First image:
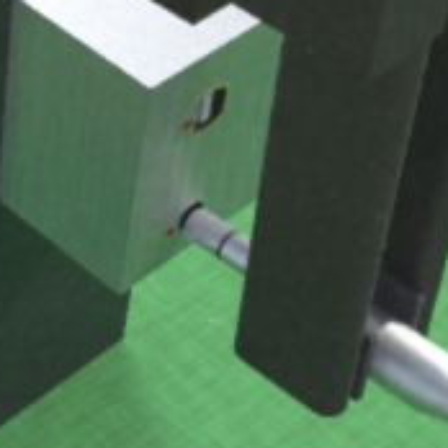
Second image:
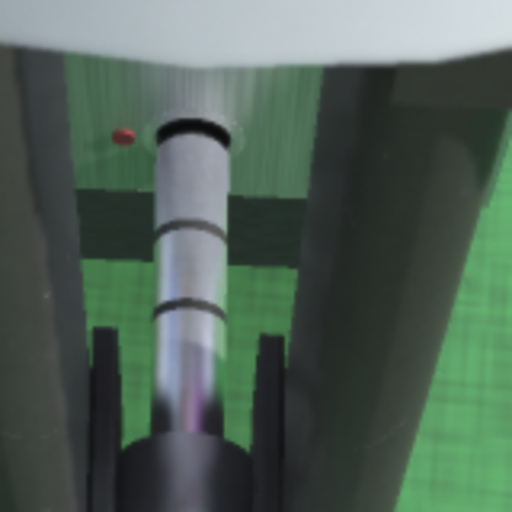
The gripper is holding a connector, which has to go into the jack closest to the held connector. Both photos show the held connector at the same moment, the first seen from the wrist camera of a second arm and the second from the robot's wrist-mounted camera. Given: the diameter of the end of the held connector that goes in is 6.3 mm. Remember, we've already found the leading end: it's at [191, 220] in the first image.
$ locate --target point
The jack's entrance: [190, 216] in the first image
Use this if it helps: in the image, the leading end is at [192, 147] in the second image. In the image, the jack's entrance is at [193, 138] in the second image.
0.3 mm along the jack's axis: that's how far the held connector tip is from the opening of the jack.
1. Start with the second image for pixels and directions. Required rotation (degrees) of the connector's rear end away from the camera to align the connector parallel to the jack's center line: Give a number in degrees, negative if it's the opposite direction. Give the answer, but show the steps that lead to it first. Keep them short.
If it were straight, the connector would be seen about 59° from end-on
It's seen about 56° from end-on
Its rear end leans 59 - 56 = 3° toward the camera, so its leading end points away from the camera
So: 3
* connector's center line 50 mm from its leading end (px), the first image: [407, 365]
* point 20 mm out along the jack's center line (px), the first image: [272, 275]
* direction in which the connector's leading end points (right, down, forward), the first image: [-0.70, -0.48, 0.53]
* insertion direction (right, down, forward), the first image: [-0.70, -0.52, 0.50]
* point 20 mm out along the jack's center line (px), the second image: [189, 353]
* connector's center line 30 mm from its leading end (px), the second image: [186, 462]
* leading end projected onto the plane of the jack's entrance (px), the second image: [192, 144]
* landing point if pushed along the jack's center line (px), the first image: [190, 219]

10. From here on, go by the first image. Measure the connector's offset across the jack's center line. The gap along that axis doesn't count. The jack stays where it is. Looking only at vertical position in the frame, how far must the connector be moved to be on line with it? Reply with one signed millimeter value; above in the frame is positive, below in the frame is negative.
+0.6 mm

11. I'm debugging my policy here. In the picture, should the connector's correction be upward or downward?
Upward

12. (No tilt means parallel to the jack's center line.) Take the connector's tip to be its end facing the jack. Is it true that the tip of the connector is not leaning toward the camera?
Yes

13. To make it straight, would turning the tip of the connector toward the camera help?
Yes
